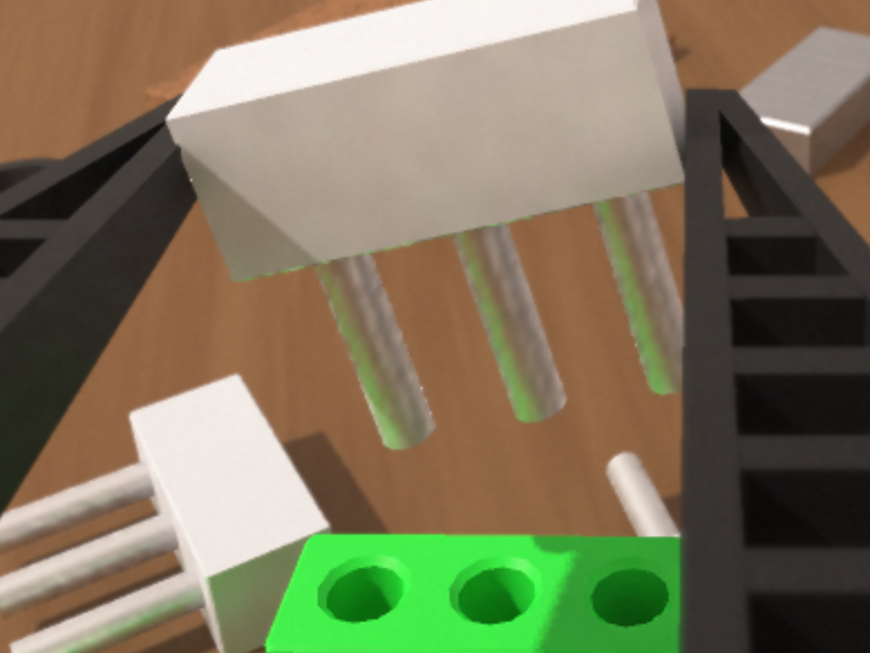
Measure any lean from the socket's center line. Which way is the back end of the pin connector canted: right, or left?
It's canted left.

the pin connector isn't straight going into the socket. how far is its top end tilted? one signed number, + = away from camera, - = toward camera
+3°

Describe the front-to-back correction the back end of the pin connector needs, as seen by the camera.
Leaning toward the camera

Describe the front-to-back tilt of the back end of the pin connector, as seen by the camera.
Leaning away from the camera

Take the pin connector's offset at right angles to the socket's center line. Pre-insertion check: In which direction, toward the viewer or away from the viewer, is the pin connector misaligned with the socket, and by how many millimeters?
Away from the viewer, 2.6 mm

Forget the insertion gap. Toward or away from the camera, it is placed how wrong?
Too far away from the camera

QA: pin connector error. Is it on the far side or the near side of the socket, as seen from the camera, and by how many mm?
Far side, 2.6 mm

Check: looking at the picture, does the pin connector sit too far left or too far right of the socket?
Too far right

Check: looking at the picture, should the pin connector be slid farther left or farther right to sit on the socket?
Farther left

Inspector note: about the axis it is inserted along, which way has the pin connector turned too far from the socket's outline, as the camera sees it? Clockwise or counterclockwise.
counterclockwise

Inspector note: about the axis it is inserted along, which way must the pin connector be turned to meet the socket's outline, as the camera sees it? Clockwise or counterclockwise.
clockwise

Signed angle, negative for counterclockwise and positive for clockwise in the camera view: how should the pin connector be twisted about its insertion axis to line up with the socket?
3°
